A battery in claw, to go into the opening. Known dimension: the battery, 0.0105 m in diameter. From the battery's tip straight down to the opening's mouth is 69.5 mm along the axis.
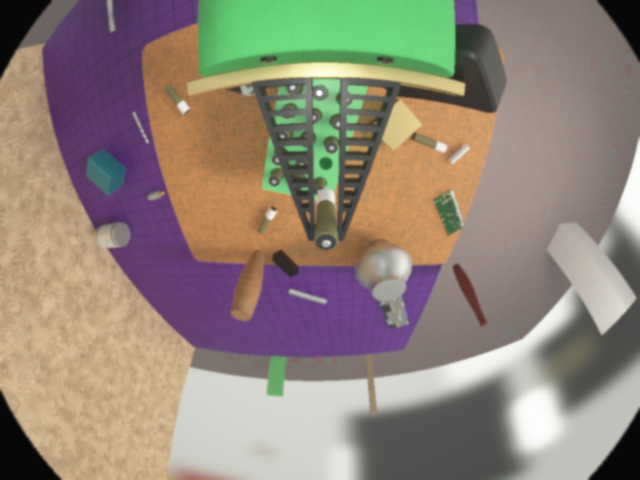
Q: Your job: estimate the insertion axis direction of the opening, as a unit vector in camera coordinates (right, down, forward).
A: [0.00, -0.61, 0.79]

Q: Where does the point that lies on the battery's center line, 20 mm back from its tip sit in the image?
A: (325, 213)

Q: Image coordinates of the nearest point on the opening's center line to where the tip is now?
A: (325, 201)

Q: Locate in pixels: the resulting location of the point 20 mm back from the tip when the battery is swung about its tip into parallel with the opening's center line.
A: (325, 213)

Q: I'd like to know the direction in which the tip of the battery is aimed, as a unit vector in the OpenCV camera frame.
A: [0.00, -0.61, 0.79]

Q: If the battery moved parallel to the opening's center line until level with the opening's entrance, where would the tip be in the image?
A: (325, 159)

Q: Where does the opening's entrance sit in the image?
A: (325, 163)

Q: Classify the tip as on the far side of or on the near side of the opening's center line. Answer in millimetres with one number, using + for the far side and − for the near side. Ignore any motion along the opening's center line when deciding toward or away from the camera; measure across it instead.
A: -4

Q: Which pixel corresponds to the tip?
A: (325, 196)
